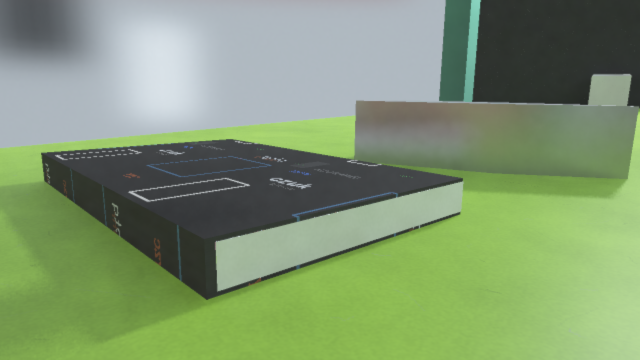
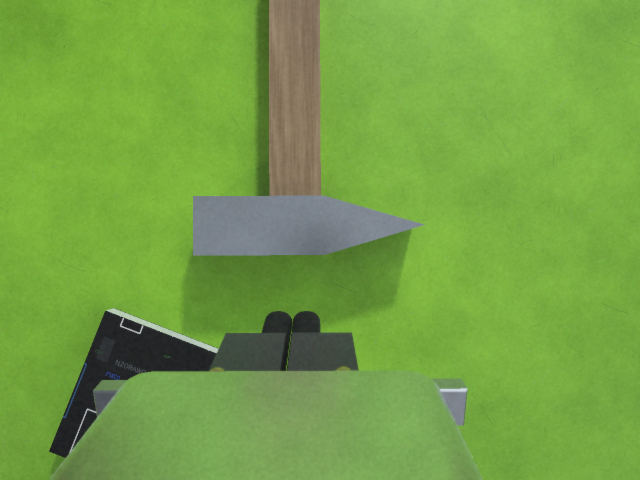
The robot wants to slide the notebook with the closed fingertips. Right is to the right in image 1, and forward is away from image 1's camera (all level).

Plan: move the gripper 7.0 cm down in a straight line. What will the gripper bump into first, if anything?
Nothing
